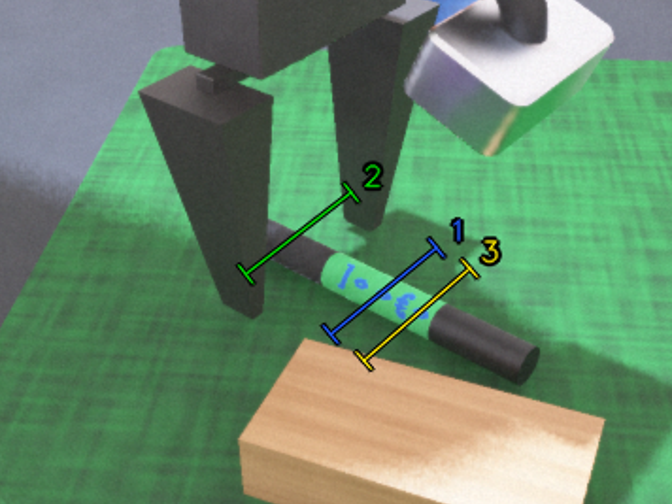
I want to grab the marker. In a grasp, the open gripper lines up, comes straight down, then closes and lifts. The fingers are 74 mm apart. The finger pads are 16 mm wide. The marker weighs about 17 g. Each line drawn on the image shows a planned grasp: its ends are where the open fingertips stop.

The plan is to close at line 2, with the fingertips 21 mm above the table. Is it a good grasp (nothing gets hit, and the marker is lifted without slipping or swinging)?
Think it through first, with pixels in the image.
Open fingertips: [245, 274] and [351, 192]
Way in: clear.
Between the pads: nothing. They close 4 mm short of it.
Answer: No.
